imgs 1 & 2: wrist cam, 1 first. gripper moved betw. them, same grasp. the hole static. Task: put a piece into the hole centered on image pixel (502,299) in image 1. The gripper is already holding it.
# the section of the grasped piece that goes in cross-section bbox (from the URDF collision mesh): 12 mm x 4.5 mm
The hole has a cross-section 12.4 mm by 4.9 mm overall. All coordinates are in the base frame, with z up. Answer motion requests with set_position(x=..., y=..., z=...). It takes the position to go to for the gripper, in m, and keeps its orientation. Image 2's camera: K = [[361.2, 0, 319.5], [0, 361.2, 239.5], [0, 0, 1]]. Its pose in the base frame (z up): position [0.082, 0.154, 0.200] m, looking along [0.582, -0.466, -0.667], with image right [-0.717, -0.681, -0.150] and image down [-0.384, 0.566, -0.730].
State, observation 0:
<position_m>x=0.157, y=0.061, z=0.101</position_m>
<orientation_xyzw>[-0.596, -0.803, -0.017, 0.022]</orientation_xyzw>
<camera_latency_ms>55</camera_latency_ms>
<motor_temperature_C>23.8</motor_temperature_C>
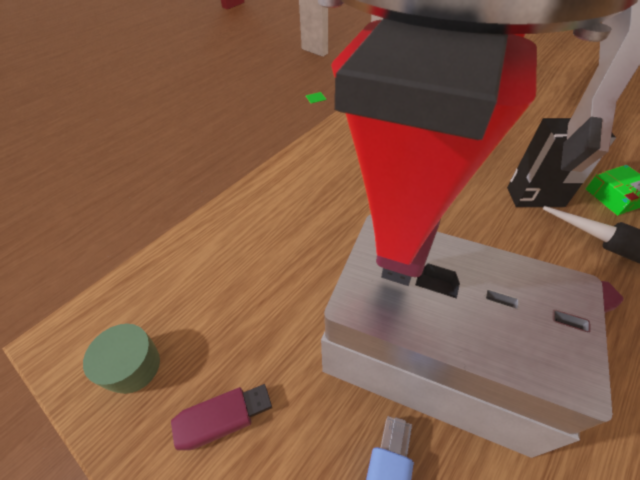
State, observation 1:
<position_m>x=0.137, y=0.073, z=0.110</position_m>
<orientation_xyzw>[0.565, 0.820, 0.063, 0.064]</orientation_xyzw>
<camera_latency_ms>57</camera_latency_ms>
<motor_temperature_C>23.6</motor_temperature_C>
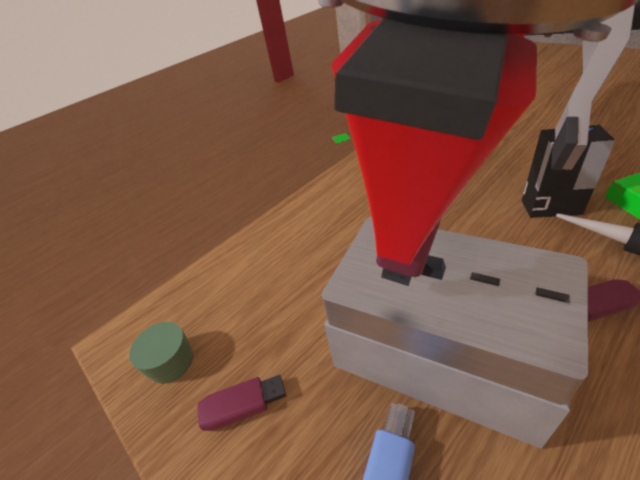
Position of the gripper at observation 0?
x=0.157, y=0.061, z=0.101
